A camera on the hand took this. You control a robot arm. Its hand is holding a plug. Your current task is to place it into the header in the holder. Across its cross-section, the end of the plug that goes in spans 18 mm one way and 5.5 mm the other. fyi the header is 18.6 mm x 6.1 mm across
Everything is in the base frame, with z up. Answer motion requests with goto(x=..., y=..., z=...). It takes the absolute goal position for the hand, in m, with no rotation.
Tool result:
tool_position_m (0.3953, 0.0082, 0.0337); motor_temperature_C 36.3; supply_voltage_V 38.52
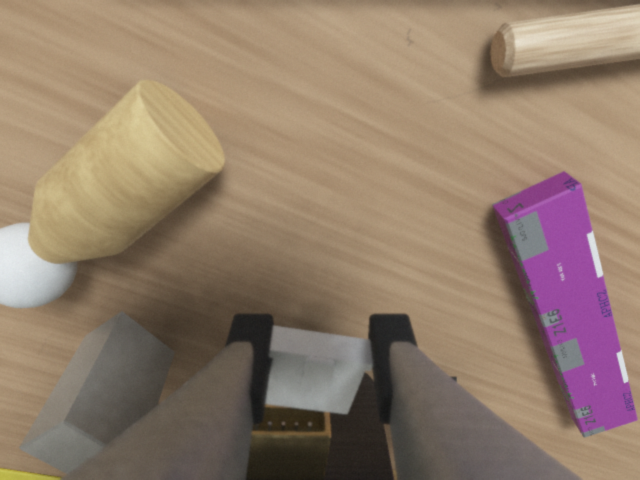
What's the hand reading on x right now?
0.3953 m

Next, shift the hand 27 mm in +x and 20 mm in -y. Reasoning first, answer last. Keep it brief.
Now at (0.3953, 0.0082, 0.0337)
Move by (0.0270, -0.0200, 0.0000)
x: 0.3953 + 0.0270 = 0.4223
y: 0.0082 - 0.0200 = -0.0118
z: 0.0337 + 0.0000 = 0.0337
So: goto(x=0.4223, y=-0.0118, z=0.0337)
